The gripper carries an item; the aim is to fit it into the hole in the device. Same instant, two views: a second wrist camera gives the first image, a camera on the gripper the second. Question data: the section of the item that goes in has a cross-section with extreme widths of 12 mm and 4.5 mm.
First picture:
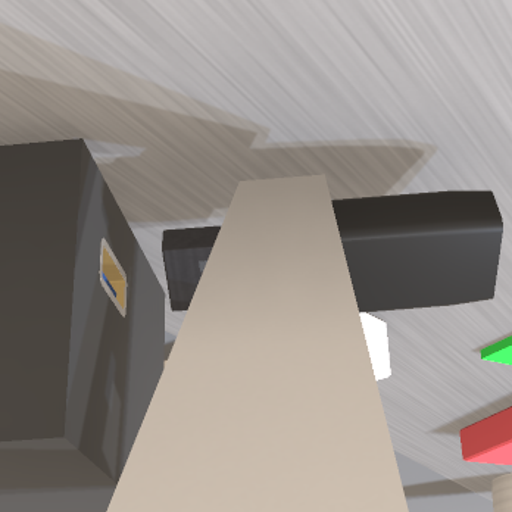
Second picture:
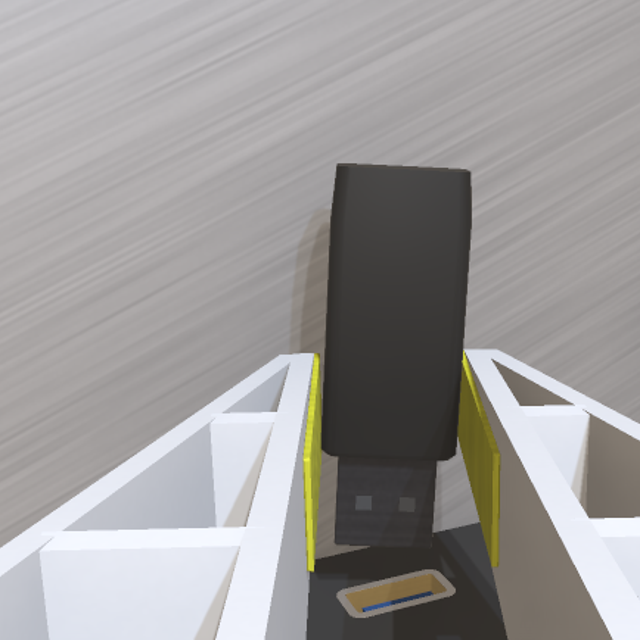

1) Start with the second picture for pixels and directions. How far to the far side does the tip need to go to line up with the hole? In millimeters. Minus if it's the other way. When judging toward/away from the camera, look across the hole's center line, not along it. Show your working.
The second picture: tip at (382, 540), hole at (396, 592)
The first picture: tip at (166, 271), hole at (113, 278)
Let g be the gap along the axis, d the offset away from the second picture's camera, and s the offset to the right in the second picture
s ≈ -1.6 mm
In the second picture it looks 6.3 mm out along the axis: 0.86 g + 0.52 d = 6.3
In the first picture it looks -0.4 mm across the axis (down is positive): -0.67 d + 0.75 s = -0.4
Solving: g = 8.0 mm, d = -1.2 mm
Answer: 1.2

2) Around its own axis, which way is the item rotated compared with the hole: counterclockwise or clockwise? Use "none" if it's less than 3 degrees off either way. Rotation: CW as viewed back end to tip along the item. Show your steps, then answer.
Across its tip, its midline runs from (334, 538) to (430, 541)
Matched to the hole, that would run from (337, 545) to (425, 534)
So it's rolled about 22° clockwise
Answer: clockwise

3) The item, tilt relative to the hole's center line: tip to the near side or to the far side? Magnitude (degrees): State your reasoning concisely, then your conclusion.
If it were straight, the item would be seen about 62° from end-on
It's seen about 66° from end-on
Its back end leans 66 - 62 = 4° to the far side, so its tip points to the near side
Answer: near side, 4 degrees

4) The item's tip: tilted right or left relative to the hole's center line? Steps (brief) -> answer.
Tip at (382, 540)
30 mm back along its center line: (395, 304)
If it were straight, that would be at (377, 308)
The difference has a component of 17.7 px right
At about 8.45 px/mm, that's 17.7 / 8.45 = 2.1 mm
Its back end leans asin(2.1 / 30) = 4° that way, so its tip points left
Answer: left
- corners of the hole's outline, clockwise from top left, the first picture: (103, 244), (124, 280), (123, 310), (101, 276)
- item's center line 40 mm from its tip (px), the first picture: (447, 249)
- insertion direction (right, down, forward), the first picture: [-0.99, 0.08, 0.06]
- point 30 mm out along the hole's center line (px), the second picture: (392, 370)
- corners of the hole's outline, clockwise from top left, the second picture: (344, 594), (431, 573), (448, 591), (358, 613)
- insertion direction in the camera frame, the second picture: [0.02, 0.97, 0.25]
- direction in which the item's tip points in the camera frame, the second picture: [-0.05, 0.98, 0.17]
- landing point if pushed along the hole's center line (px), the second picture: (383, 598)
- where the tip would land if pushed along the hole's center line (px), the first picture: (110, 276)
